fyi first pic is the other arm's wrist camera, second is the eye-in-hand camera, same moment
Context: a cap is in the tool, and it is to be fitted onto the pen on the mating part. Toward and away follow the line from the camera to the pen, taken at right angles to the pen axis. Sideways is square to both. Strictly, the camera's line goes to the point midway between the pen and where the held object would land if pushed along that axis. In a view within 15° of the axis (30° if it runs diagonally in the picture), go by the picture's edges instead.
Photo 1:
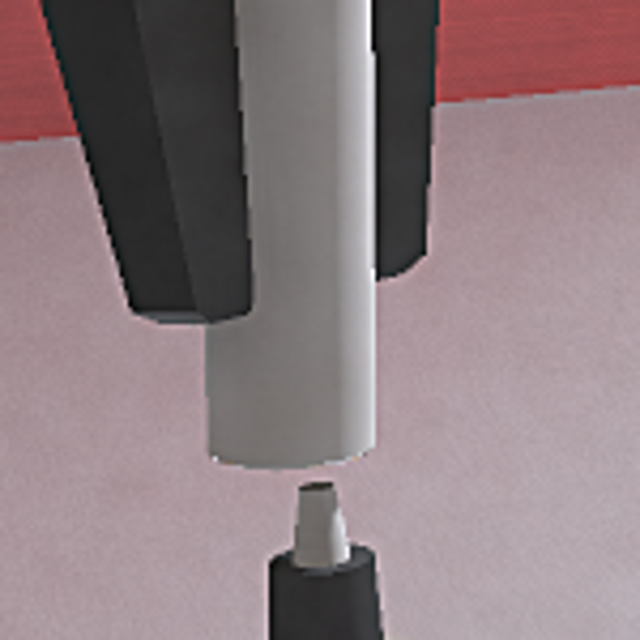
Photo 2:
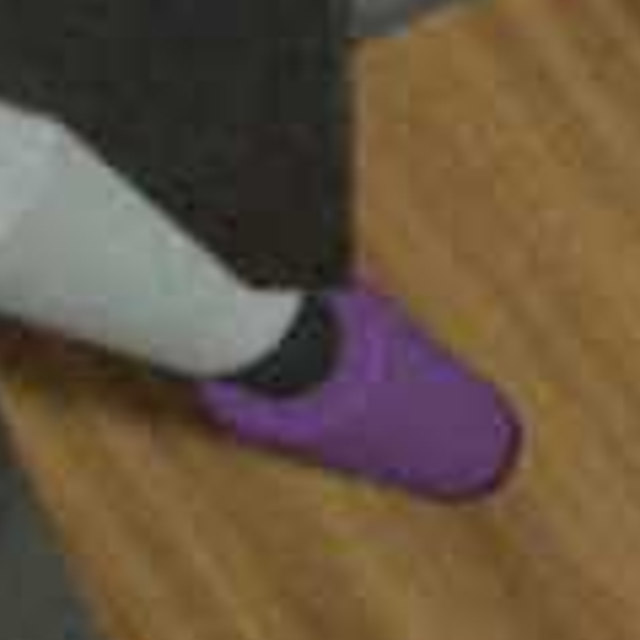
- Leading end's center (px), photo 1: [291, 448]
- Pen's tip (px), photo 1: [317, 486]
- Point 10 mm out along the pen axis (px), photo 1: [310, 362]
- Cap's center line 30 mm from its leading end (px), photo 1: [287, 72]
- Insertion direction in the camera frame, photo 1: [0.04, 1.00, 0.09]
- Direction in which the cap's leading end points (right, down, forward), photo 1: [-0.01, 1.00, 0.09]
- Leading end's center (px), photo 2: [205, 277]
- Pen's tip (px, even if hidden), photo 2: [229, 309]
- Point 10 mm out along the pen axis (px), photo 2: [185, 284]
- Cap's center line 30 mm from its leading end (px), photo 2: [50, 195]
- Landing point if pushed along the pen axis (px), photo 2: [218, 284]
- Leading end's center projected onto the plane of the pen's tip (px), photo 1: [294, 486]
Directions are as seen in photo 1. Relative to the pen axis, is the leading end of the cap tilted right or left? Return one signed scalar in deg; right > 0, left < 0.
-3
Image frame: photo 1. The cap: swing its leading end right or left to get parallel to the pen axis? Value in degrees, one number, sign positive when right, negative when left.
+3
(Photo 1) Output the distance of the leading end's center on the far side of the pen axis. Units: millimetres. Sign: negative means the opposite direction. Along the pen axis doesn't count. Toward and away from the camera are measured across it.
+0.7
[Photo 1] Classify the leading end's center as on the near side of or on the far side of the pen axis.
Far side
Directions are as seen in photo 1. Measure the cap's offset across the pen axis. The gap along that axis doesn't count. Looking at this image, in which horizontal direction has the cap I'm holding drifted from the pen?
To the left.
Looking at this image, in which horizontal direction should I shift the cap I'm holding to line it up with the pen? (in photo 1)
To the right.
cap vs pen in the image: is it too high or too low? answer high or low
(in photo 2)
high
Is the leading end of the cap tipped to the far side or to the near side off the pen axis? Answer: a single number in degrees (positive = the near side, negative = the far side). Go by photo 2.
-2
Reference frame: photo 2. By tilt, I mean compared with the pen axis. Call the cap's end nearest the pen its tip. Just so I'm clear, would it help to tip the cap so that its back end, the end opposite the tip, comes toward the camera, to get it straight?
No
